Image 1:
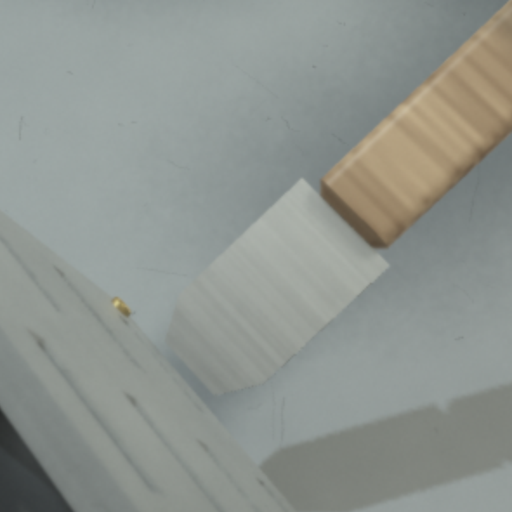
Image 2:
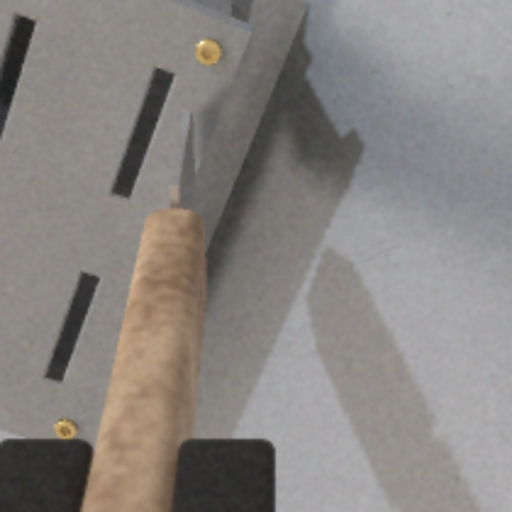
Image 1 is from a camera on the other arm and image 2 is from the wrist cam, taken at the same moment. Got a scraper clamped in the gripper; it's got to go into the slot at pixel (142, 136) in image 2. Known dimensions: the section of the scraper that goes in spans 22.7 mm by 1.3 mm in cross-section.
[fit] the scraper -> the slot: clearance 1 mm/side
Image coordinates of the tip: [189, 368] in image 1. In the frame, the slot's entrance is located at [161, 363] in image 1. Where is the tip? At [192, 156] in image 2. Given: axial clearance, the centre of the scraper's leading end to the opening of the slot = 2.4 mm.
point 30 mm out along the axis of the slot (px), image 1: [283, 246]
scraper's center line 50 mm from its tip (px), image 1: [390, 180]
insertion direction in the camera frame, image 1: [-0.71, 0.69, 0.09]
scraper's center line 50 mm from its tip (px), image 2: [171, 294]
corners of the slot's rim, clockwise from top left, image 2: [156, 68], [175, 75], [129, 200], [111, 193]
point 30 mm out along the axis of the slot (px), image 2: [121, 205]
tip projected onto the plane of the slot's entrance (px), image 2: [193, 152]
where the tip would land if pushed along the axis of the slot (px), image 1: [180, 377]
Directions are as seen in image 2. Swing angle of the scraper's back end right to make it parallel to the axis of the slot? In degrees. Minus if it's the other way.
-1
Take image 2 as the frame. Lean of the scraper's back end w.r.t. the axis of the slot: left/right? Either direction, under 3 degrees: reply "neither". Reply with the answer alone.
neither
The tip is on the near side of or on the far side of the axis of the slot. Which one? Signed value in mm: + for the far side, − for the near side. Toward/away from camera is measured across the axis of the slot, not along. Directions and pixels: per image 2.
0.5
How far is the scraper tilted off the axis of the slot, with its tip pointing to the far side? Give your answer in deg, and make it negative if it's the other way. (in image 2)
0
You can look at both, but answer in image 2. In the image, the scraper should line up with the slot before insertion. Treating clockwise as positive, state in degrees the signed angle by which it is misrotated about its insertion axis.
-22°
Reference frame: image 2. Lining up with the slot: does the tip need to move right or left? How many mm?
left, 9.2 mm
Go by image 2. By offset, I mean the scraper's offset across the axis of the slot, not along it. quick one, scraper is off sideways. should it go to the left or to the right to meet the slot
to the left
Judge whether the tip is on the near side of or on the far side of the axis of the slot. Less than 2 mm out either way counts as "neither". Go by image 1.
far side
